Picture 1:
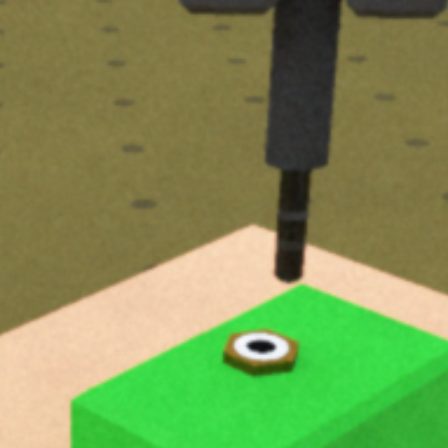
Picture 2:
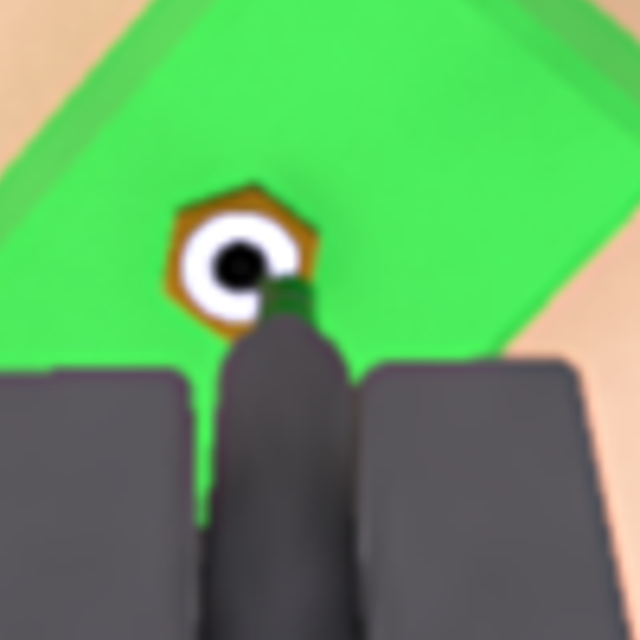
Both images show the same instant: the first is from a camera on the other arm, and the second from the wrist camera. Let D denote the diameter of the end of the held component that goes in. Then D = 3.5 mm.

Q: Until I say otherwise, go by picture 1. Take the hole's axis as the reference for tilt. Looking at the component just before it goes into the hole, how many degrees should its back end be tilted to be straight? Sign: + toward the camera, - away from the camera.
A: +5°
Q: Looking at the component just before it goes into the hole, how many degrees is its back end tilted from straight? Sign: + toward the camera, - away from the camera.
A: -5°
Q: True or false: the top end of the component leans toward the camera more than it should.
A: False
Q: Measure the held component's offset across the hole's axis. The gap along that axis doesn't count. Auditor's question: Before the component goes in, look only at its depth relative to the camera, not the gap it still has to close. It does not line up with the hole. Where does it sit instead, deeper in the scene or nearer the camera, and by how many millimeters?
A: Deeper in the scene, 1.8 mm
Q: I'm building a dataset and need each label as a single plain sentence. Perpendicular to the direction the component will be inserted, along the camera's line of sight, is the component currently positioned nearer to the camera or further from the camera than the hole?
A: It is positioned further from the camera.
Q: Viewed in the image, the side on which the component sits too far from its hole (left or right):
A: Right
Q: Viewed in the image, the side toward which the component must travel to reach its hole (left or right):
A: Left
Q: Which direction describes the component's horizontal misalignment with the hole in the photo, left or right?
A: Right
